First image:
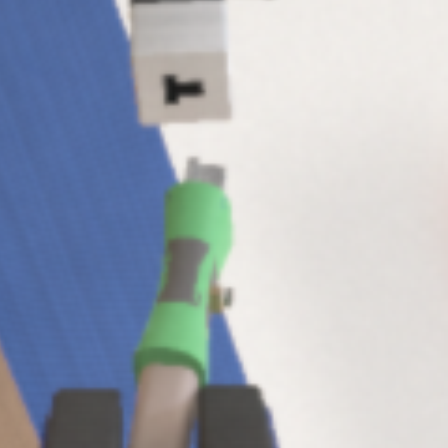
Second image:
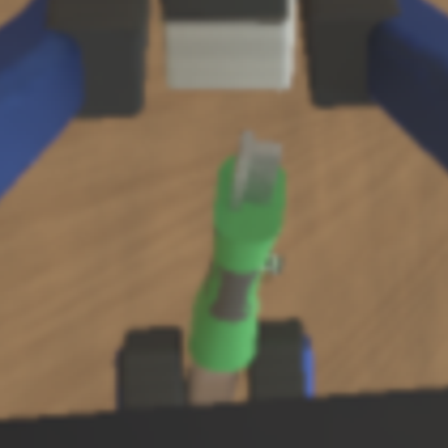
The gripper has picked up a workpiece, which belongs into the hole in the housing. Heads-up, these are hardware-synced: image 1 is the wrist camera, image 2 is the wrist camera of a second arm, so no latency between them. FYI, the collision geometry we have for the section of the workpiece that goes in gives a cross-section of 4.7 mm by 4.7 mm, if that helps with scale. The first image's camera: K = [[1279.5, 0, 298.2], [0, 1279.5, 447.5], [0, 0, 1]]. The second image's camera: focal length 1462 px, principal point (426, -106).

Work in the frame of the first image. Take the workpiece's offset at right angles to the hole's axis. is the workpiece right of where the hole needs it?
yes
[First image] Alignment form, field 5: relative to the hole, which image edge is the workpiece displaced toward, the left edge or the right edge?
Right edge
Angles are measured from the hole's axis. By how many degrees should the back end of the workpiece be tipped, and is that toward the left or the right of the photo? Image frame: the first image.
10°, toward the right.
